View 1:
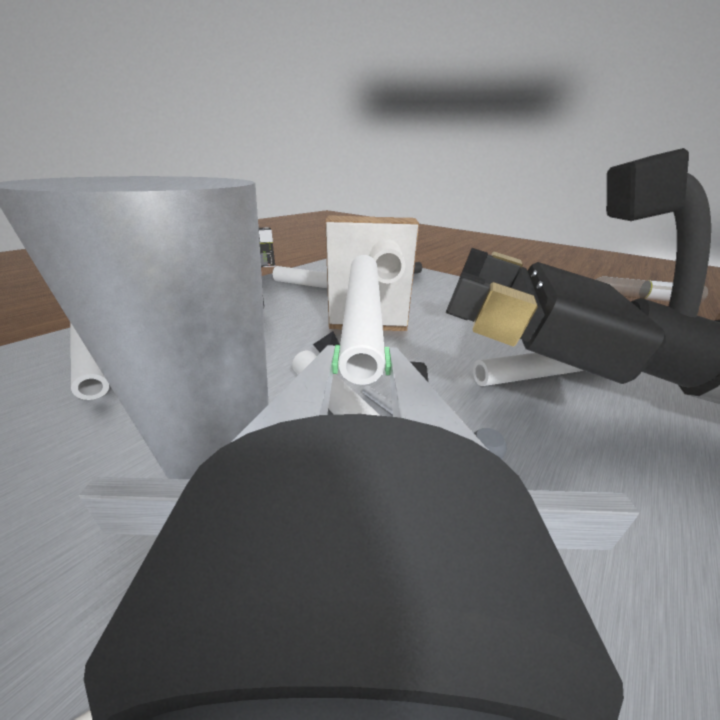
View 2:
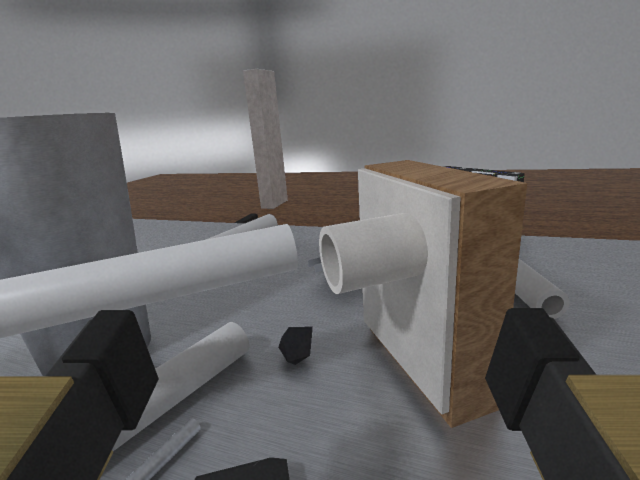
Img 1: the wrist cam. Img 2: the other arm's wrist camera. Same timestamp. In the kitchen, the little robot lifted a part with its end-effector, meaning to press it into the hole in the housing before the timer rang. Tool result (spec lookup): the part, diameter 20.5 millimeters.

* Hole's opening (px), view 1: (388, 266)
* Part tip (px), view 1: (363, 268)
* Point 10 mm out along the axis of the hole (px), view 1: (388, 270)
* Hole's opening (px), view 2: (330, 260)
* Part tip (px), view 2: (291, 246)
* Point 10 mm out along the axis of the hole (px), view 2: (306, 265)
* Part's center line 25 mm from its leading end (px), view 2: (234, 259)
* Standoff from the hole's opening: 11.2 mm
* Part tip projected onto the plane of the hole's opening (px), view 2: (315, 242)
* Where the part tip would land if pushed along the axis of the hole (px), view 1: (364, 264)
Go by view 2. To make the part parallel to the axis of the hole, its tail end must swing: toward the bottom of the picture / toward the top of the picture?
Up
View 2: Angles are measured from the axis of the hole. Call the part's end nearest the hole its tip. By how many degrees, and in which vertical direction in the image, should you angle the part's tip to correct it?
1.6° down
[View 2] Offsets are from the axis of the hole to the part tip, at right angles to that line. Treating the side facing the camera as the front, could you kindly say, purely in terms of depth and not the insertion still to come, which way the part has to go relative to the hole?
Toward the front
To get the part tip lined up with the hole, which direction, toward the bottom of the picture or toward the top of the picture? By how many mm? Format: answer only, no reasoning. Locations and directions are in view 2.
8.6 mm down
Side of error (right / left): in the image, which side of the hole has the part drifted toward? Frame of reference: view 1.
Left
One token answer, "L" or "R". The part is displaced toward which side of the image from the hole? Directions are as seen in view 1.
L
